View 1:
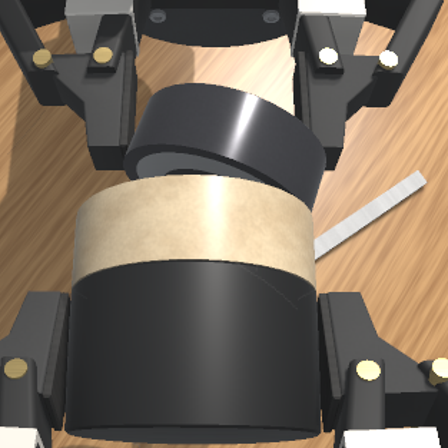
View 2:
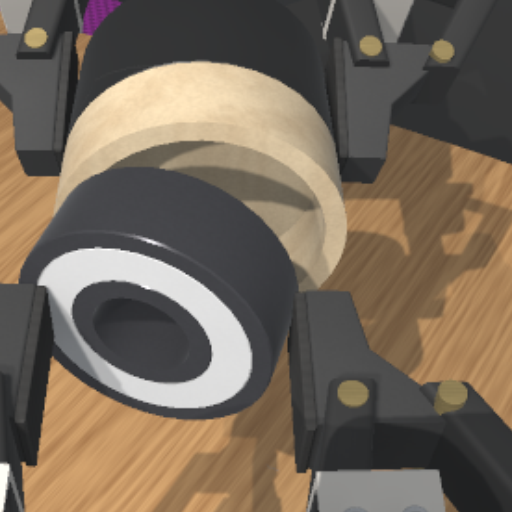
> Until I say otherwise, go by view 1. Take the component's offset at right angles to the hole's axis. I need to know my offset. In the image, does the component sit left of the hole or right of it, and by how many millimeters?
Right of it, 4 mm
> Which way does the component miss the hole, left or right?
right
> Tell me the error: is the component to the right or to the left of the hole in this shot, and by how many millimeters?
To the right, 4 millimeters
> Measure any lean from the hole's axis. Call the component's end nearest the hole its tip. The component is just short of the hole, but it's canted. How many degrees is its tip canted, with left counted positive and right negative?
+18°
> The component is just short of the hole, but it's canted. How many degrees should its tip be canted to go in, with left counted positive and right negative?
-18°
